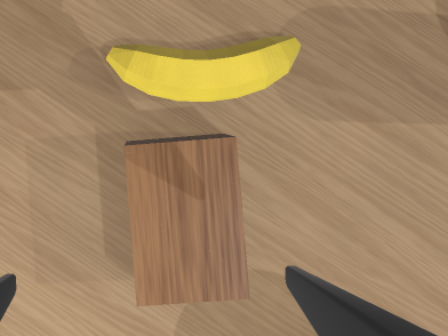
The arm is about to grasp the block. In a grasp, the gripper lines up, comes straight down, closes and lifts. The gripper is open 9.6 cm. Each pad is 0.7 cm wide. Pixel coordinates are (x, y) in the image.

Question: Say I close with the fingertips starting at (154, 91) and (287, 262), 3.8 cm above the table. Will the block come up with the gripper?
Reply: No.
